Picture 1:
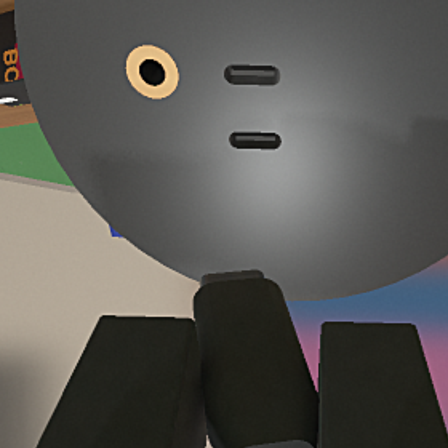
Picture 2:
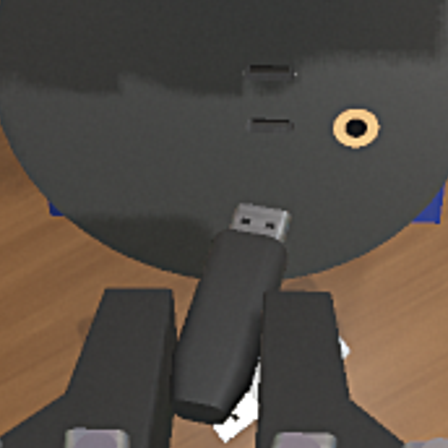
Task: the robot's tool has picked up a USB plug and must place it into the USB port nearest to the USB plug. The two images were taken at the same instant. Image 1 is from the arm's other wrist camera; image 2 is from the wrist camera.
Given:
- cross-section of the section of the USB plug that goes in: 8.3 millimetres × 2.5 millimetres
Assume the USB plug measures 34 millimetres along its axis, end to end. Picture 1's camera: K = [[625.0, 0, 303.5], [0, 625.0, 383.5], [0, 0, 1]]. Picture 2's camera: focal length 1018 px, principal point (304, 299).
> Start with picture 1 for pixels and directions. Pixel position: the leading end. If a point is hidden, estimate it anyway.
(231, 279)
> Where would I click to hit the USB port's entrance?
(255, 140)
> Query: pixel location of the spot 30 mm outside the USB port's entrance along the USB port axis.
(239, 253)
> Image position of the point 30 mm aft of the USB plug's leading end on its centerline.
(267, 435)
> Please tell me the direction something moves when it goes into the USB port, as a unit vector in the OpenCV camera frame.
[0.02, -0.76, 0.65]
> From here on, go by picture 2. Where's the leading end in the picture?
(263, 211)
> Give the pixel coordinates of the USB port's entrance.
(269, 73)
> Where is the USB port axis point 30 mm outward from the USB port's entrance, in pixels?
(262, 178)
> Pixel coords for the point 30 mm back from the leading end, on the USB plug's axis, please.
(207, 386)
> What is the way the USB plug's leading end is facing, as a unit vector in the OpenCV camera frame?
[0.22, -0.80, 0.56]
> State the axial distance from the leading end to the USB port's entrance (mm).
37 mm
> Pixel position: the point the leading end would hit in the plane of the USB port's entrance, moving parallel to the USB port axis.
(271, 78)
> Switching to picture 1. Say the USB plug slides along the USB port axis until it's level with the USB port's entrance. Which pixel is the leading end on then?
(252, 135)
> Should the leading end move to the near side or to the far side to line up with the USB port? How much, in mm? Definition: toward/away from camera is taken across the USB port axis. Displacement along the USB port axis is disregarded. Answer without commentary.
Far side, 1 mm
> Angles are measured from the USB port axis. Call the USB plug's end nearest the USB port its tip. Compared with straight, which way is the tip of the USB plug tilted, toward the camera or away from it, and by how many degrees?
Away from the camera, 14.0°
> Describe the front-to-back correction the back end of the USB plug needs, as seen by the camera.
Leaning away from the camera
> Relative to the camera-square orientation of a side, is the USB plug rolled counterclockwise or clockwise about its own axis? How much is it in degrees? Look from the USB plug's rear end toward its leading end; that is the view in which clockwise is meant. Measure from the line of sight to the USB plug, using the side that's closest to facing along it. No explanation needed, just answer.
Clockwise, 7.4°
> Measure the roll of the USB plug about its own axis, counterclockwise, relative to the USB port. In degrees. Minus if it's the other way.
-0.1
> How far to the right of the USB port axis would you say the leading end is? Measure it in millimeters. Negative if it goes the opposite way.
-1
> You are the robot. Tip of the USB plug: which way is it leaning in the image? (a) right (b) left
b
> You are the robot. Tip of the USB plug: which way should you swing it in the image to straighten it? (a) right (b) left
a
